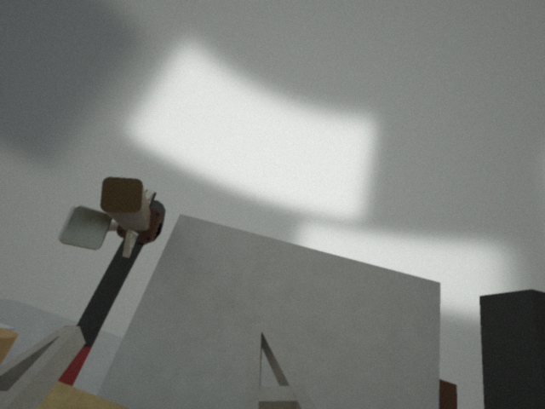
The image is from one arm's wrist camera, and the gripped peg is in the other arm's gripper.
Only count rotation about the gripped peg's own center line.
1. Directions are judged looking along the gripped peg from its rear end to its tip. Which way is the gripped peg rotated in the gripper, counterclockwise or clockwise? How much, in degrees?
16° clockwise
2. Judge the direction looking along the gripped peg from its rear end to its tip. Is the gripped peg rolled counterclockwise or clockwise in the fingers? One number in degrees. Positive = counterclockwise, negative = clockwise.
-16
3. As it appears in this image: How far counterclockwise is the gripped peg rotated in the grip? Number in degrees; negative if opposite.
+16
